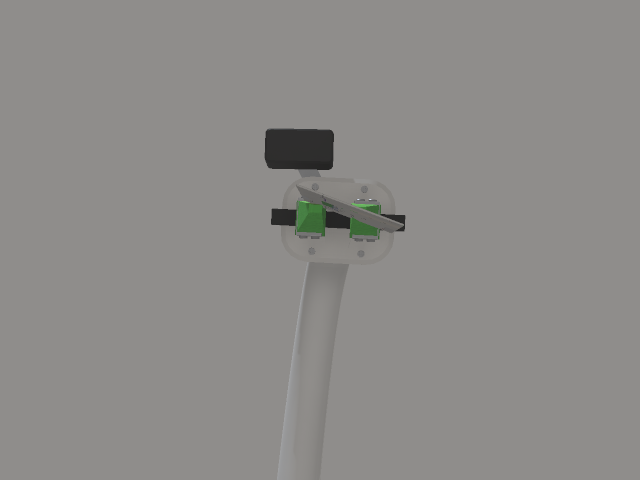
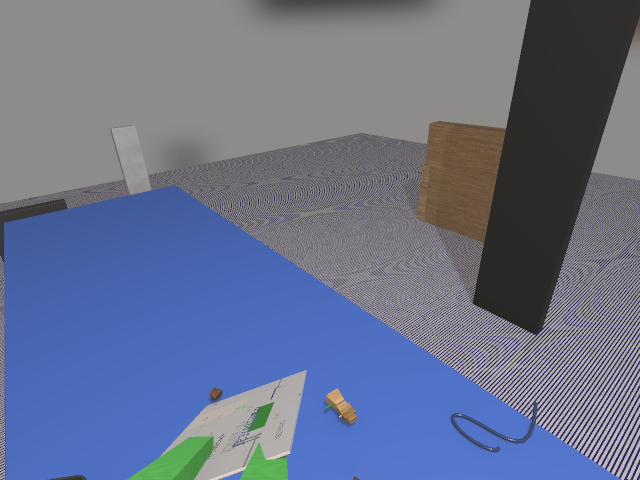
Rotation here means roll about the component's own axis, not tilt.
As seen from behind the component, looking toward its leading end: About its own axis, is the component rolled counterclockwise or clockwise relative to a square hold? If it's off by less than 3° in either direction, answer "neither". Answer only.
counterclockwise
